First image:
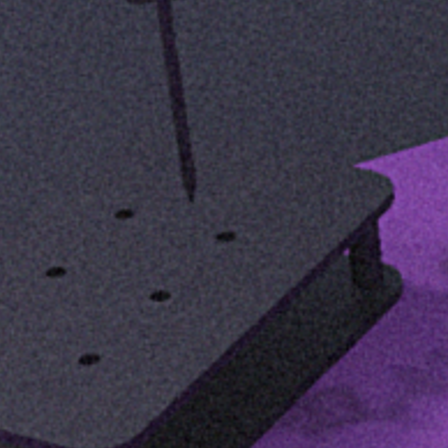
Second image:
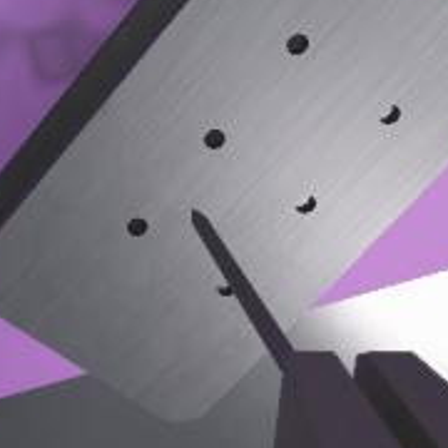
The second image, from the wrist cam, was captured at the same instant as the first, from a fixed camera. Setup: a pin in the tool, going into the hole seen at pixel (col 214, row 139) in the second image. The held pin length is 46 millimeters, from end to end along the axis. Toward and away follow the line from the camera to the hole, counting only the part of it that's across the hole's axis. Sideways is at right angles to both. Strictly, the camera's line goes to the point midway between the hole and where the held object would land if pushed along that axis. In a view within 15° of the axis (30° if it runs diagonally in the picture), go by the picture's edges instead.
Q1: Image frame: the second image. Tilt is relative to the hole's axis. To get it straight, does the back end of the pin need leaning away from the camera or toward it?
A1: Away from the camera
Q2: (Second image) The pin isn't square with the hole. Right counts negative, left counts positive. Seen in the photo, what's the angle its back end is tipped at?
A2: -3°
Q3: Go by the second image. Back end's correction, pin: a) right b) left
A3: b
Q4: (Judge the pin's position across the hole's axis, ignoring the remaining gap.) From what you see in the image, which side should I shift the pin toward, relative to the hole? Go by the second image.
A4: The right
